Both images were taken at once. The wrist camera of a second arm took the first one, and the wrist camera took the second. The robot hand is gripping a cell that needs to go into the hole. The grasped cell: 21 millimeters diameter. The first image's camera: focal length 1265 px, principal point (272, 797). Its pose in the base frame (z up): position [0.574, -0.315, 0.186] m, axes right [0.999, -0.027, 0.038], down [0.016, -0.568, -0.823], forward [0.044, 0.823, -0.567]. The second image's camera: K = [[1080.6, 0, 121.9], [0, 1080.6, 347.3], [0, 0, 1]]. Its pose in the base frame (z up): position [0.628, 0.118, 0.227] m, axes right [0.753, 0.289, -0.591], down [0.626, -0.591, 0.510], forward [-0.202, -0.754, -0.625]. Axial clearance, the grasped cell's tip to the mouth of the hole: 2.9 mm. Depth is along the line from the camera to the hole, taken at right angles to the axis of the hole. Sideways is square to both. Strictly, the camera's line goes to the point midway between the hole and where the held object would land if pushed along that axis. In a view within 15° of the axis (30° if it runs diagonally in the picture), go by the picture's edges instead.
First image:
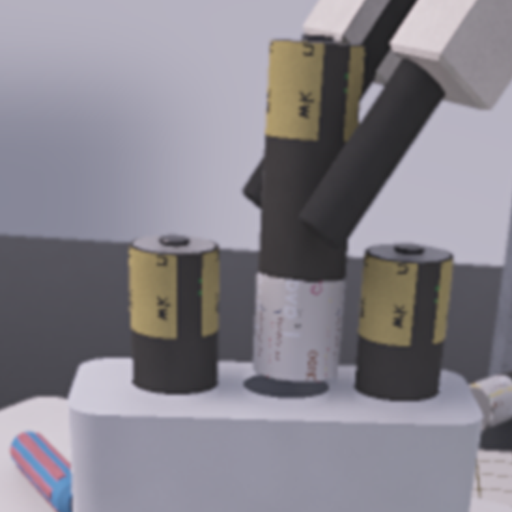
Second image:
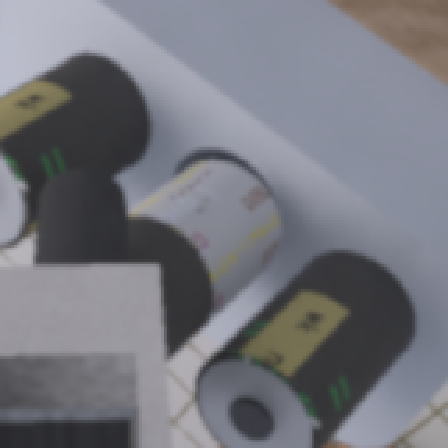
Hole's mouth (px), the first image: (286, 385)
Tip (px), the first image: (295, 372)
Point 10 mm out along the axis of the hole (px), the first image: (288, 343)
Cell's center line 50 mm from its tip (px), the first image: (310, 144)
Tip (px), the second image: (225, 220)
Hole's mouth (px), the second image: (223, 208)
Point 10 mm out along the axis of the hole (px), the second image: (190, 234)
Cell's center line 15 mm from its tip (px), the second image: (179, 258)
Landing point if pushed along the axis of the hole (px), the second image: (235, 212)
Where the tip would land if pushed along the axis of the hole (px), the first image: (294, 384)
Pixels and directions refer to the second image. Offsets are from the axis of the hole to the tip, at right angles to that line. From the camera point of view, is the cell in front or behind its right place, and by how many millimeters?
In front, 1.4 mm
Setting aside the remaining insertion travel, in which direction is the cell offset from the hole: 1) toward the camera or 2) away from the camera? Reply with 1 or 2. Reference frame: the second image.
1
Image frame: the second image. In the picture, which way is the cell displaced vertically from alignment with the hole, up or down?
Down
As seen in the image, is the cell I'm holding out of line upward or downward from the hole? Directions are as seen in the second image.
downward
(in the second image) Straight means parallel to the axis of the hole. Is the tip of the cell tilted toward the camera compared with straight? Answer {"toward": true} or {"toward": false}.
{"toward": false}
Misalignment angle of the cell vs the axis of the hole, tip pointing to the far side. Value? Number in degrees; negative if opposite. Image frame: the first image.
-4
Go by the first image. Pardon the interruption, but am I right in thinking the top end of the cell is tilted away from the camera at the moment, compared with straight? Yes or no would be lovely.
Yes
